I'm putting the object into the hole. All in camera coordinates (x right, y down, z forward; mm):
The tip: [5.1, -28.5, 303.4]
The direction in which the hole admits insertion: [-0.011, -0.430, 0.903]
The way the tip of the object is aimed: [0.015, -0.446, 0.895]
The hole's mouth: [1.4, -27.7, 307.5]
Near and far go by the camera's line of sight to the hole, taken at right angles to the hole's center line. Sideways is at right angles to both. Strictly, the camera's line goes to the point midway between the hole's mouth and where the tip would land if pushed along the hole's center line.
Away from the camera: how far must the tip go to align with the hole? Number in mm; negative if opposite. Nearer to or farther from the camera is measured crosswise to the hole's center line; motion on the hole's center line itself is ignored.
2.2
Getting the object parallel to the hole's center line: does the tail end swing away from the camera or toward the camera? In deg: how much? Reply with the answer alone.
toward, 1°
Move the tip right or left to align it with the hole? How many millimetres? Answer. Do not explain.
left, 3.8 mm
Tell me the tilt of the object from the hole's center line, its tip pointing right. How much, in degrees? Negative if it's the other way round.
2
